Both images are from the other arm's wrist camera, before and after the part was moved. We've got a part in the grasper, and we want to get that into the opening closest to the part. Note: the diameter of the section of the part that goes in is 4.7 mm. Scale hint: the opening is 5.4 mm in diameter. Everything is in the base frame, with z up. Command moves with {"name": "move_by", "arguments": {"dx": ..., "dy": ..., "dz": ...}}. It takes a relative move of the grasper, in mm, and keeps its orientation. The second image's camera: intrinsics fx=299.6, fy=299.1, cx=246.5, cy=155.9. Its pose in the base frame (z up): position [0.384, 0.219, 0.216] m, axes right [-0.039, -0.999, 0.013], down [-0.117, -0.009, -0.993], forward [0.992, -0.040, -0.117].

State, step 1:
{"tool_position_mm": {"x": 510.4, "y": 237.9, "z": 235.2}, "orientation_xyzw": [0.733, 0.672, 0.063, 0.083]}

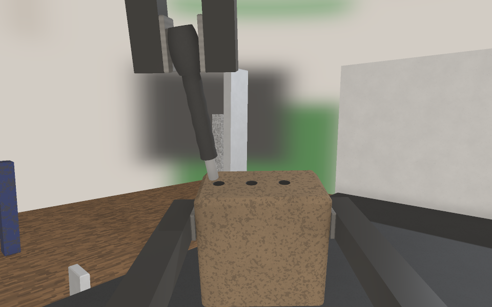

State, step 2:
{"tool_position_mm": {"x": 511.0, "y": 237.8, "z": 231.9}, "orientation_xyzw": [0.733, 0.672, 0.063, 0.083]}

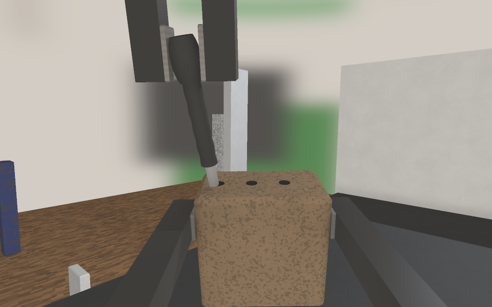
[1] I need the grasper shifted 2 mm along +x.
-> {"name": "move_by", "arguments": {"dx": 2.0, "dy": 0.0, "dz": 0.0}}
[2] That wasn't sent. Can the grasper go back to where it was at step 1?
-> {"name": "move_by", "arguments": {"dx": -0.6, "dy": 0.1, "dz": 3.3}}
